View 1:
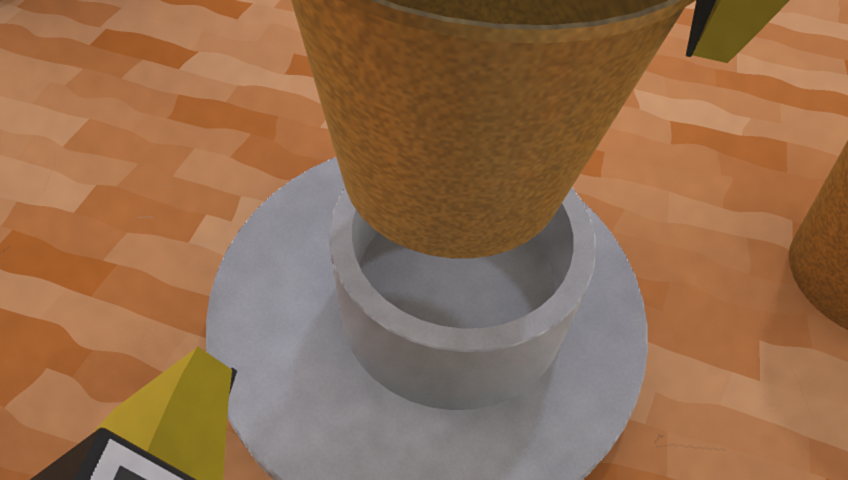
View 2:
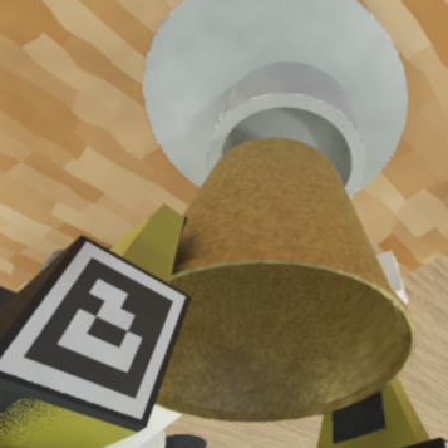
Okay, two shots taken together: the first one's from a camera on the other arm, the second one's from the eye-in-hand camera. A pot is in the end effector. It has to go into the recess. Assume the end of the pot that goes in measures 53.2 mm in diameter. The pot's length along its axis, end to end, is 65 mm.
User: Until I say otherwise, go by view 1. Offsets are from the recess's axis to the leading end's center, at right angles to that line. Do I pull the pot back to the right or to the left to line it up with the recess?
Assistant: right
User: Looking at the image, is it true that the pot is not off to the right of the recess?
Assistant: Yes
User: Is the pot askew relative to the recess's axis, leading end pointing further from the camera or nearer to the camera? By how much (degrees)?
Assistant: Nearer, 1°
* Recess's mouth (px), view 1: [462, 229]
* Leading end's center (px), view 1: [453, 168]
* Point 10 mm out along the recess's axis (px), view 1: [465, 206]
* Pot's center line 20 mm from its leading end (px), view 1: [462, 105]
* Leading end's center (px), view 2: [276, 194]
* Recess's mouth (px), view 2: [287, 166]
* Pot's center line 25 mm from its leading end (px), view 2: [273, 241]
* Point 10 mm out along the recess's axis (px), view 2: [286, 179]
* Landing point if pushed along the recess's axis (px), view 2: [279, 162]
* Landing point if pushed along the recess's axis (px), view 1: [447, 226]
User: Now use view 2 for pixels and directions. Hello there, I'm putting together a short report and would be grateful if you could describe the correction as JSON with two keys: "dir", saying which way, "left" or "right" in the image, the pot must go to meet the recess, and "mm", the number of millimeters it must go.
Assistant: {"dir": "right", "mm": 3.6}
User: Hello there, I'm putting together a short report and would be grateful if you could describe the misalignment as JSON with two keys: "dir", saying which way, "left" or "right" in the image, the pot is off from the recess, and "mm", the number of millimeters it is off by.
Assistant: {"dir": "left", "mm": 3.6}
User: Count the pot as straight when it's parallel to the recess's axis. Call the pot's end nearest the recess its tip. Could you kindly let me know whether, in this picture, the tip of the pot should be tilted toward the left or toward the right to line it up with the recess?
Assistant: The tip should be tilted toward the right.
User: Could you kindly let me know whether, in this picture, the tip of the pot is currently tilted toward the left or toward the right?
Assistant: The tip is tilted toward the left.
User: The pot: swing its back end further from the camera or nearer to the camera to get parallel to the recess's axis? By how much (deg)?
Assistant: Further, 1°
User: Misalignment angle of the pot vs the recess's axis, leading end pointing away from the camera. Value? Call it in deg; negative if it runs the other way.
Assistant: 1
